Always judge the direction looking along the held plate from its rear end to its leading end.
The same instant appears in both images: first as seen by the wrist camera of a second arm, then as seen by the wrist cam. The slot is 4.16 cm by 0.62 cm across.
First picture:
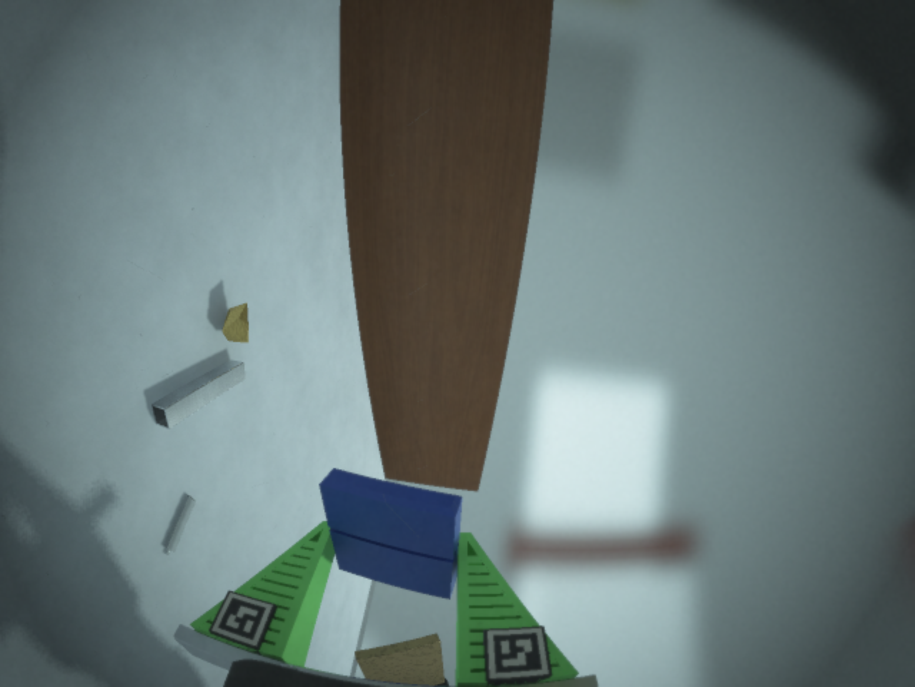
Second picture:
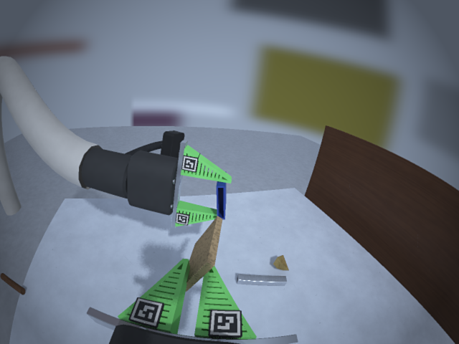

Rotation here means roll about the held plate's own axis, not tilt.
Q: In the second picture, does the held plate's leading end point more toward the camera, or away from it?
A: away

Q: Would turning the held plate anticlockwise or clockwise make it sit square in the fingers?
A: anticlockwise
